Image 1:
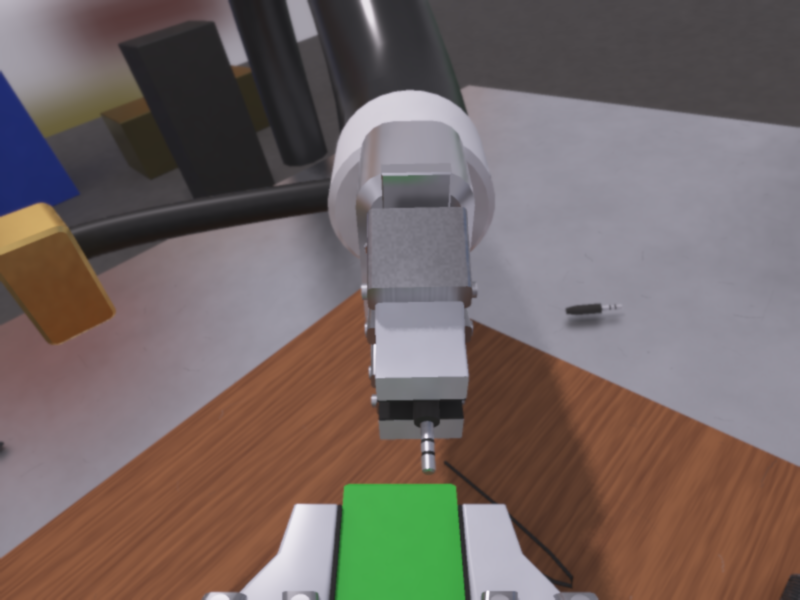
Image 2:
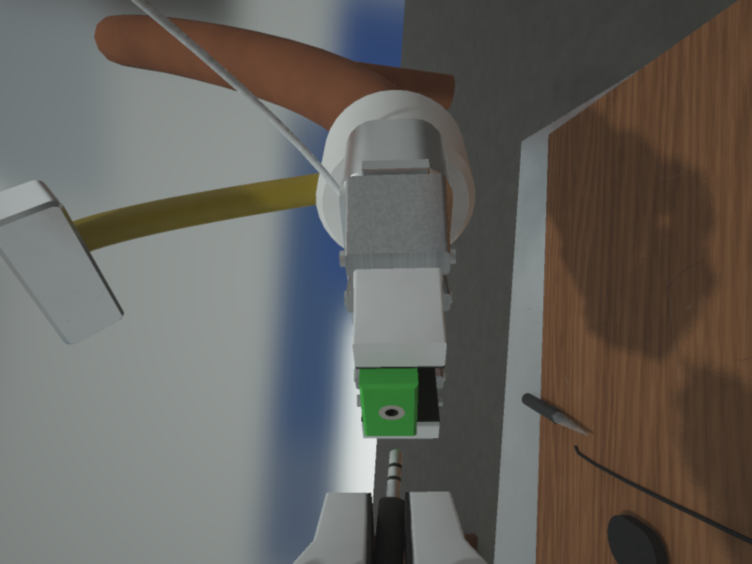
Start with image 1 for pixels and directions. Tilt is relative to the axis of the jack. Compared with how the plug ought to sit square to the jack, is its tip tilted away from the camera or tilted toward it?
Away from the camera
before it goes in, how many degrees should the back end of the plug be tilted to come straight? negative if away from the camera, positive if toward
-5°
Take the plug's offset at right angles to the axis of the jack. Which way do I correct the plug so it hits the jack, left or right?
left
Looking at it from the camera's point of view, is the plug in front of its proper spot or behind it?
behind
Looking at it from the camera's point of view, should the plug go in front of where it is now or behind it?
front
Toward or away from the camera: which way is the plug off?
Away from the camera
